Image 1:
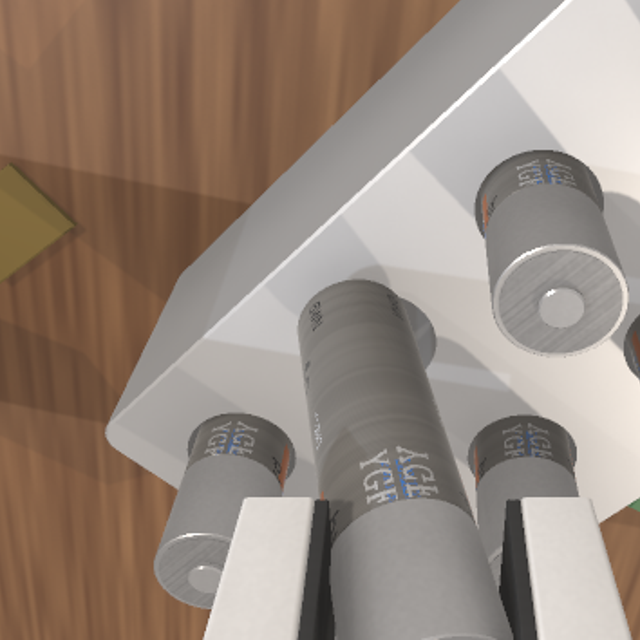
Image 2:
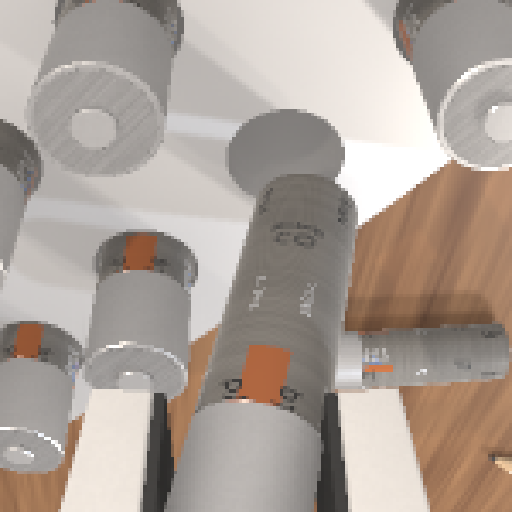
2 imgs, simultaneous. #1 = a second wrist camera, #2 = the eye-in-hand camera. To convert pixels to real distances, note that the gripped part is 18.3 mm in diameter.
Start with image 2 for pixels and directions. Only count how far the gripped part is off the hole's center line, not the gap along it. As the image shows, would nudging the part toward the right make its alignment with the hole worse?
Yes
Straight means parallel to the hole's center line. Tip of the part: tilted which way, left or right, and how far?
12.3° to the right
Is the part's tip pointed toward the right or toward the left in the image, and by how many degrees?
Toward the right, 12.3°
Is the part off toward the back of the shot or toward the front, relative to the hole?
Toward the back
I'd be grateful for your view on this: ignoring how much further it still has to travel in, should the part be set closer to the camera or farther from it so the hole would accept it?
closer
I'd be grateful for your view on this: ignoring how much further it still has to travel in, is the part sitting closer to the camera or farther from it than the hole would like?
farther
